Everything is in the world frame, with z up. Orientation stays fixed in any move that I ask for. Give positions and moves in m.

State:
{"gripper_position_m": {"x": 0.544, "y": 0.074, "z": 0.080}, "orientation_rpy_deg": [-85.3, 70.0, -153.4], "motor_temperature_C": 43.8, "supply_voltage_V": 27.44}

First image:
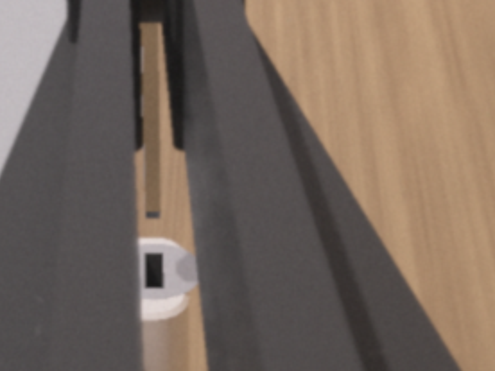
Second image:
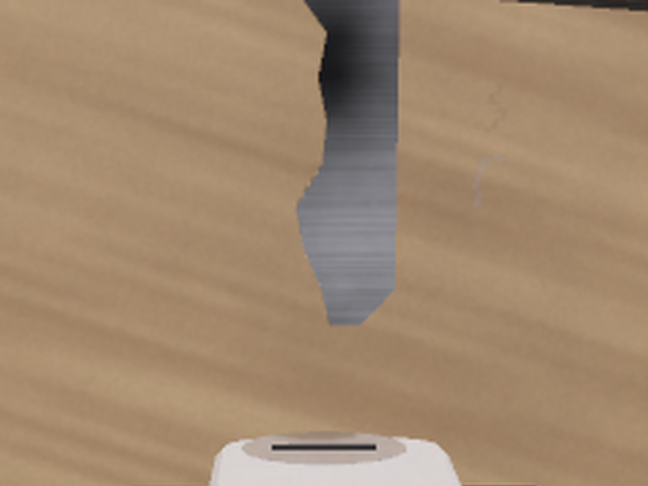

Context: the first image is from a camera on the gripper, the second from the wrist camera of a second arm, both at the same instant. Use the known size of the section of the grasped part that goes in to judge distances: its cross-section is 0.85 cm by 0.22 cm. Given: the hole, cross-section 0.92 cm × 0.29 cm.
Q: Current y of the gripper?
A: 0.074

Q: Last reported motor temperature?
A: 43.8 C
